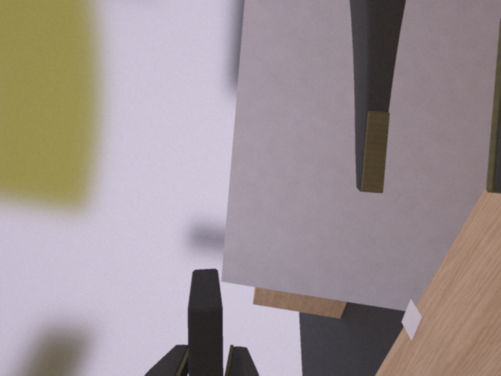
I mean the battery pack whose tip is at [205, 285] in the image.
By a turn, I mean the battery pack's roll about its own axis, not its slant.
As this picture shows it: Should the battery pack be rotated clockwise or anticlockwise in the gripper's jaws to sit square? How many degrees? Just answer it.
Clockwise, 11.5°
